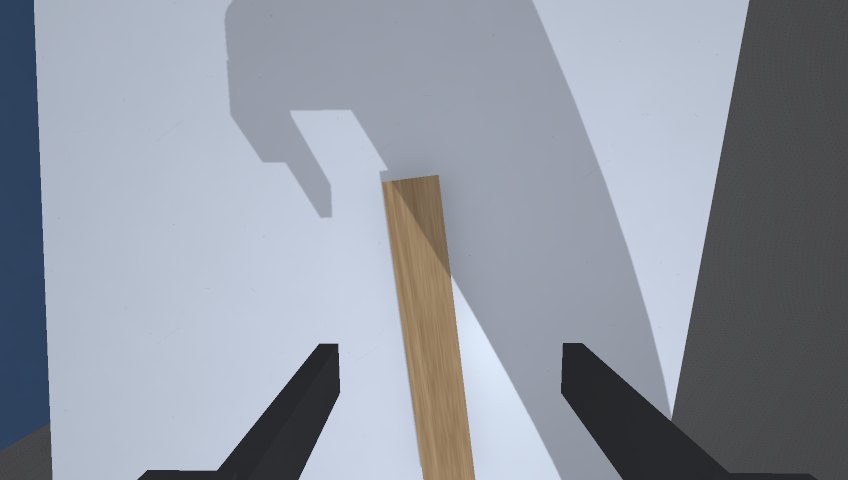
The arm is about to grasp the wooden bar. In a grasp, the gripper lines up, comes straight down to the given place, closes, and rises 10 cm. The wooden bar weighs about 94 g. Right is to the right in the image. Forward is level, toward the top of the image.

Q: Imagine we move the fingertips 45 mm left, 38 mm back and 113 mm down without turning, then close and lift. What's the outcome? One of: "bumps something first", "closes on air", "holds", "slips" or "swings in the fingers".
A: bumps something first

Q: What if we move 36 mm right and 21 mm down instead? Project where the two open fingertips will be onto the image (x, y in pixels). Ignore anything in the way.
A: (429, 344) and (619, 344)

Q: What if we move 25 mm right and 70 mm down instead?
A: (412, 310) and (554, 309)

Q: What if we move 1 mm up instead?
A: (339, 367) and (561, 367)

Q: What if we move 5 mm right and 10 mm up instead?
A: (346, 380) and (586, 380)

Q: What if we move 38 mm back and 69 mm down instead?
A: (372, 368) and (511, 367)

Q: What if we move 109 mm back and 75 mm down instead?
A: (375, 461) and (506, 462)

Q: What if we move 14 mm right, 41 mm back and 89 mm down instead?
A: (397, 357) and (524, 357)
